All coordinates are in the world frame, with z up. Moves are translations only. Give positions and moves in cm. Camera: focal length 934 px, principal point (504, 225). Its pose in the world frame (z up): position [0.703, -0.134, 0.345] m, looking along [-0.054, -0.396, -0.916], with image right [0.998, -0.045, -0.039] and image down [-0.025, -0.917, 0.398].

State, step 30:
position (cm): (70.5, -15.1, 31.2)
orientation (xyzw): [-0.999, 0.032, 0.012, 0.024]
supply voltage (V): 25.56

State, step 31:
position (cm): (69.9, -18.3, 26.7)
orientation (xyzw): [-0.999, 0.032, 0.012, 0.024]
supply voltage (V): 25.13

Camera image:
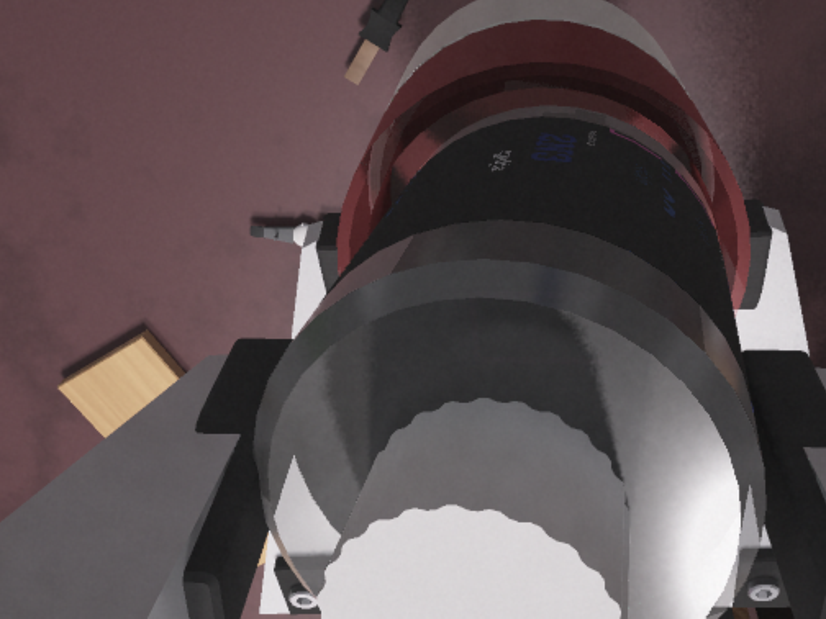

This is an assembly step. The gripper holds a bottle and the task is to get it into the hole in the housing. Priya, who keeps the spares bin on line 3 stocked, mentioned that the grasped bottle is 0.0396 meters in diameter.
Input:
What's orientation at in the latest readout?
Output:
[-0.999, 0.032, 0.012, 0.024]

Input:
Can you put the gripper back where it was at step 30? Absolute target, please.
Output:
(70.5, -15.1, 31.2)

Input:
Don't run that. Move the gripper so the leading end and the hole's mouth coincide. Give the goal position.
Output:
(69.7, -18.5, 26.4)
